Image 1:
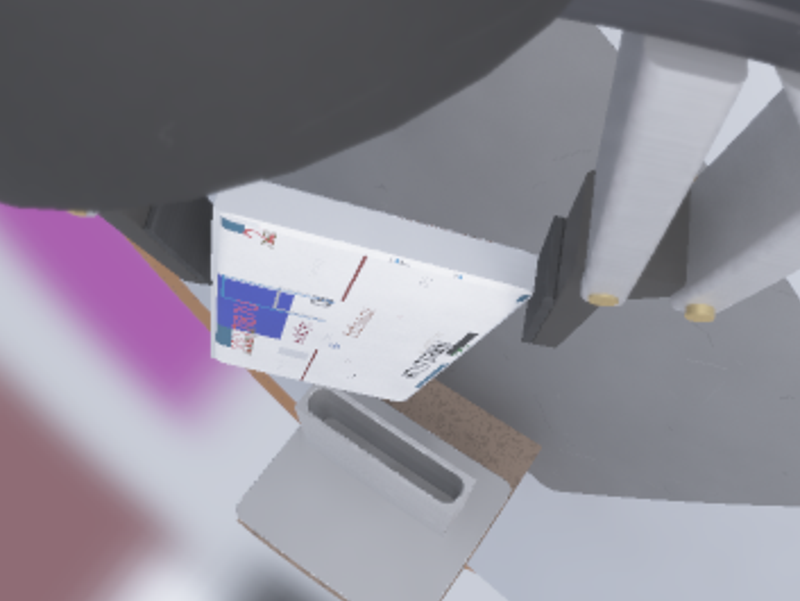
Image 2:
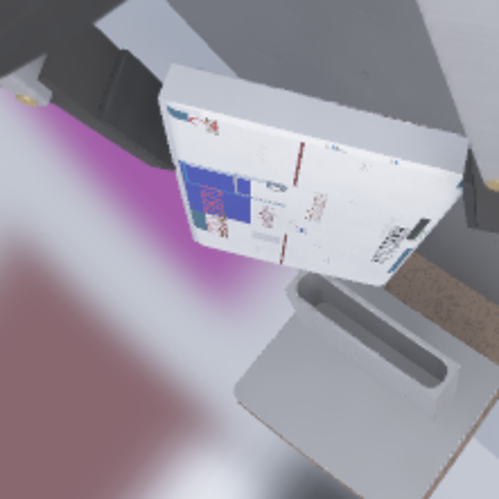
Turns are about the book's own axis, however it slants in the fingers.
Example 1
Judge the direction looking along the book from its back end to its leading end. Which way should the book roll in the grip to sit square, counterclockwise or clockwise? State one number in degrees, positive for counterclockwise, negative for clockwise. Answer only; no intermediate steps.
-4

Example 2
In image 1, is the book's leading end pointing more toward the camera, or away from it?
Away
